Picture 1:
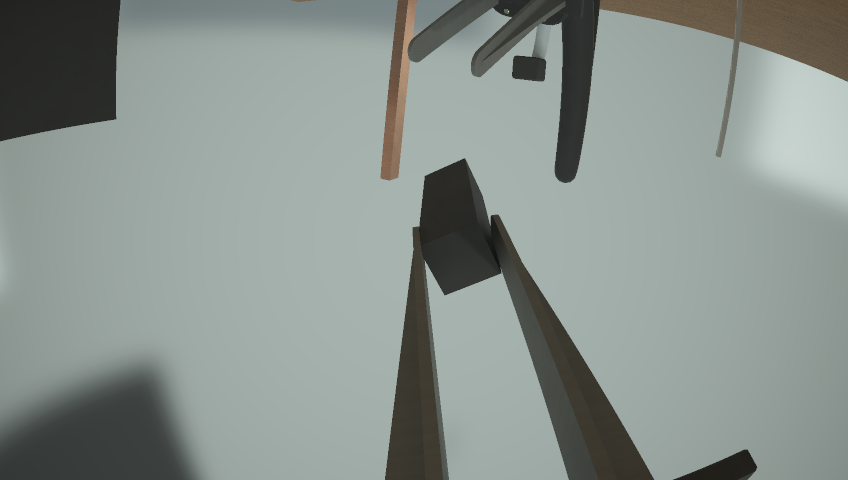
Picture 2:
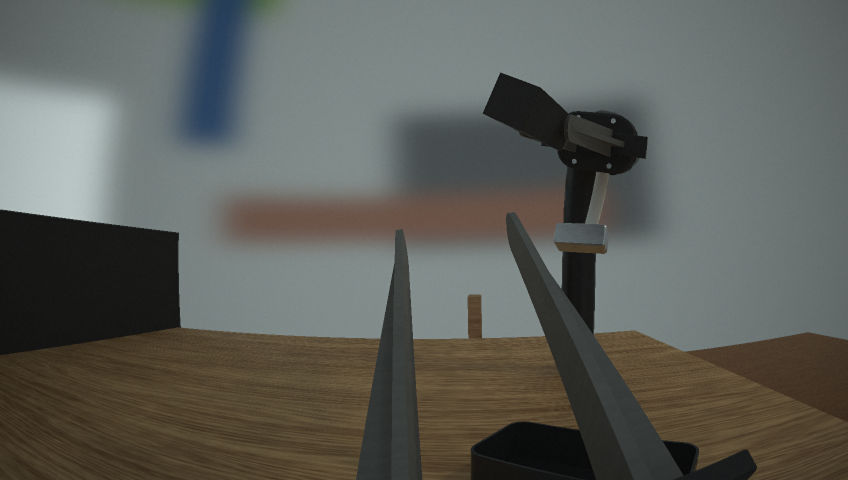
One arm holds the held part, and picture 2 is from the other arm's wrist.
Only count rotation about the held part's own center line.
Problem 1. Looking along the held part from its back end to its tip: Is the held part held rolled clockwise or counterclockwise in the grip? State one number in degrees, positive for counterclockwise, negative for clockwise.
+18

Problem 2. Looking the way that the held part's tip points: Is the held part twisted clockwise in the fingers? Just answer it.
no

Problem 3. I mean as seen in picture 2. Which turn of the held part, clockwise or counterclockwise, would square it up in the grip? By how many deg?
18° counterclockwise
